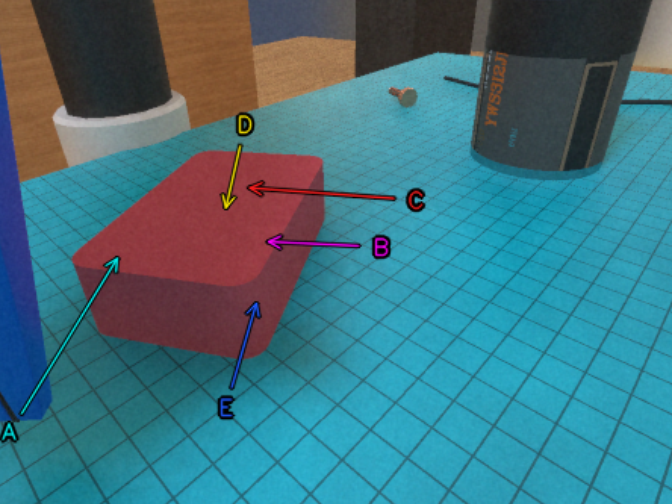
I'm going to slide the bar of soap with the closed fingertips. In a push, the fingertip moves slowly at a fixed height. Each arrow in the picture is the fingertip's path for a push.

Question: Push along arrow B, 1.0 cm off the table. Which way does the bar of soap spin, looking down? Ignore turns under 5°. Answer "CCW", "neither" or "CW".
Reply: neither

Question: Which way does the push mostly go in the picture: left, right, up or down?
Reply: left

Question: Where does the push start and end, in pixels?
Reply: From (358, 245) to (268, 241)
